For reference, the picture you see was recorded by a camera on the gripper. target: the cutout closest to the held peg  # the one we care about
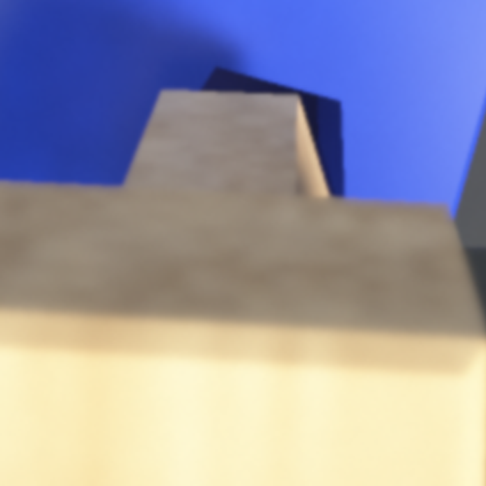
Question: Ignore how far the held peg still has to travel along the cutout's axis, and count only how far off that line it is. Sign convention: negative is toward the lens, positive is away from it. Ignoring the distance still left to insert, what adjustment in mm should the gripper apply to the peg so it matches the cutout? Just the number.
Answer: 1.0
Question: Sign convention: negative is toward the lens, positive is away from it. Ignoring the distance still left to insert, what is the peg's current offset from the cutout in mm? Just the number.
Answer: -1.0
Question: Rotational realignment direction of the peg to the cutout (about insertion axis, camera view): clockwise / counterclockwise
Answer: clockwise
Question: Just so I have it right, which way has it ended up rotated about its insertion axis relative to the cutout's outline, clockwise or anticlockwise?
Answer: Anticlockwise
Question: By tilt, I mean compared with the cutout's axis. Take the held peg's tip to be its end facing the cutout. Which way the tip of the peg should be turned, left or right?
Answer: It should be turned to the left.
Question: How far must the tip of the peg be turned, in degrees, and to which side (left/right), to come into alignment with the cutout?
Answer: 5 degrees, left
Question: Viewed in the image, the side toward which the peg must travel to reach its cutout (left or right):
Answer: Right
